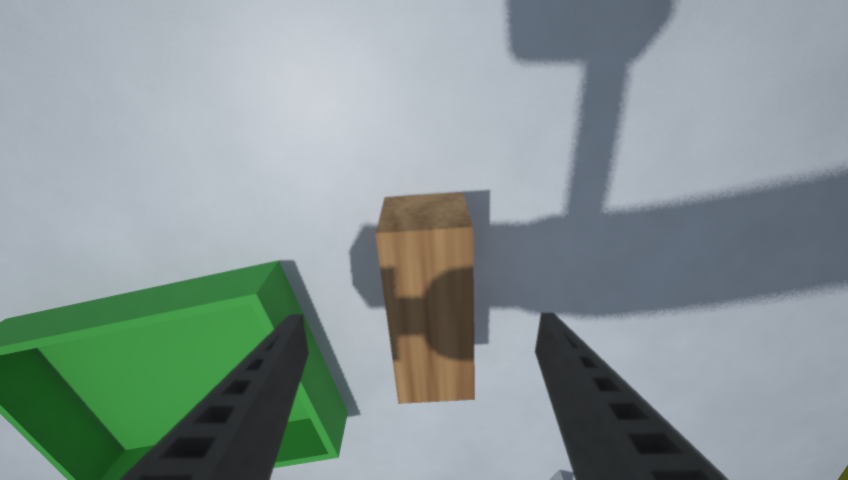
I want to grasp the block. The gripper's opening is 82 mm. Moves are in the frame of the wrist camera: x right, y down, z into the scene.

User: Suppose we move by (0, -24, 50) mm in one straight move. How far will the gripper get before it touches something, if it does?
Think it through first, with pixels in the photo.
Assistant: Path of the gripper's tip: (421, 333) to (421, 258)
Height above the table: 46 mm to -9 mm
After 47 mm, a finger hits the table at (511, 250).
Answer: About 47 mm
